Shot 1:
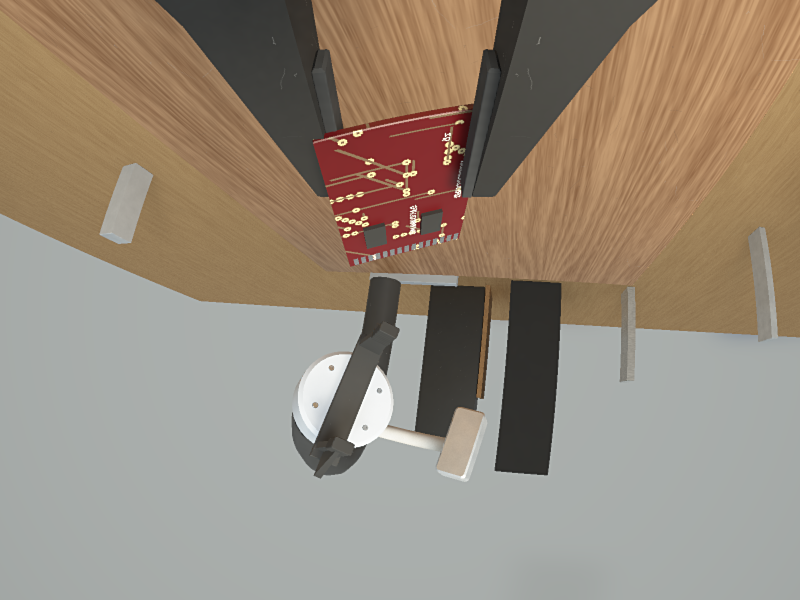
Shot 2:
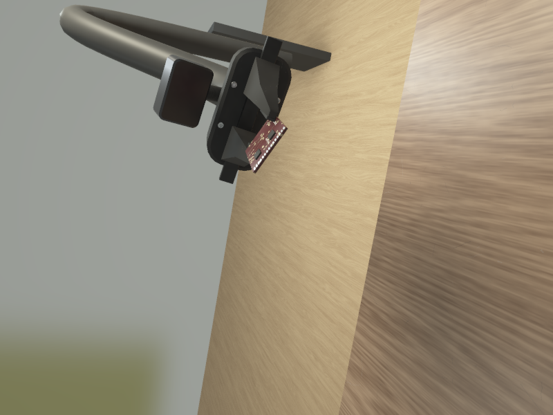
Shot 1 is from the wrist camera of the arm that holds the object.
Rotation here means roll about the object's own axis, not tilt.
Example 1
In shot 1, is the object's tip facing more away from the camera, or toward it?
away
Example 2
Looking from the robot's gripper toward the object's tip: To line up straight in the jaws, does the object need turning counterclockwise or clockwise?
clockwise
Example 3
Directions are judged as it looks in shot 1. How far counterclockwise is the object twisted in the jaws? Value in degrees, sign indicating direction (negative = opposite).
16.0
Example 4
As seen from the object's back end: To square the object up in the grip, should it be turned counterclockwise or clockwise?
clockwise
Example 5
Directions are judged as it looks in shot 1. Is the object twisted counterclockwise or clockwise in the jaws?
counterclockwise
